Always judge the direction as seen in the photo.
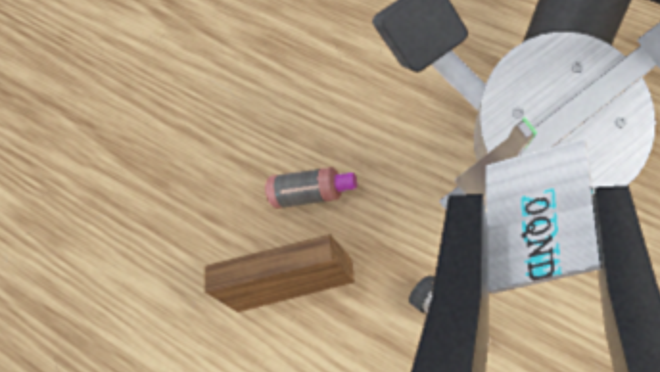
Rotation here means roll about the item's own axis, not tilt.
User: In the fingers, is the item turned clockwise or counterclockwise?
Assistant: counterclockwise
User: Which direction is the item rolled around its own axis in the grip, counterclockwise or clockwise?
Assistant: counterclockwise
